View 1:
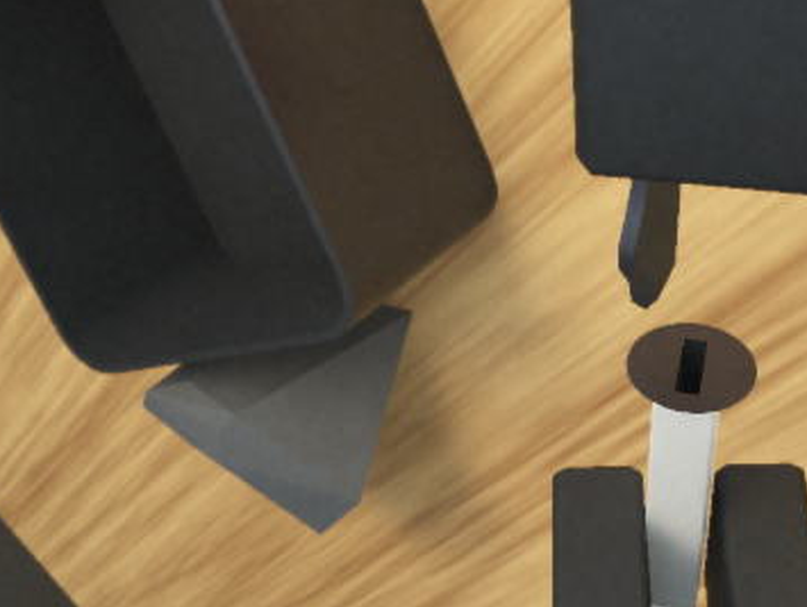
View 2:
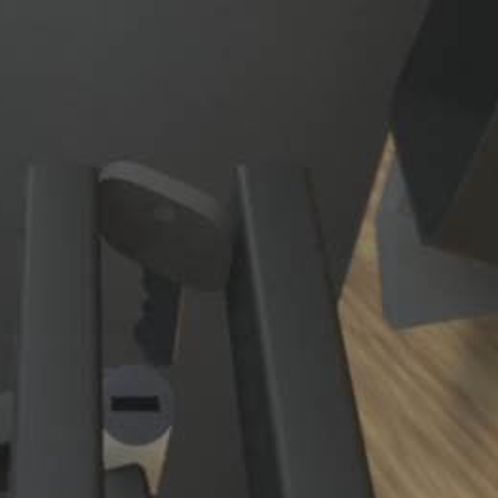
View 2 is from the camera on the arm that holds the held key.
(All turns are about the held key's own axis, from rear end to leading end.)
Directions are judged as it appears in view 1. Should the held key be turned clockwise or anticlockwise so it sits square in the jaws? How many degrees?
anticlockwise, 29 deg
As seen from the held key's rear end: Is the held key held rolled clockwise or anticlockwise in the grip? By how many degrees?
clockwise, 29 deg
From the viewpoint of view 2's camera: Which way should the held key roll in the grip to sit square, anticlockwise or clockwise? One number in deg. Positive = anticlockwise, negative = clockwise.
29
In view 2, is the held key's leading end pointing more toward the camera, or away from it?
away
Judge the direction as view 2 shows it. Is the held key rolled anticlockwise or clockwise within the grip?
clockwise
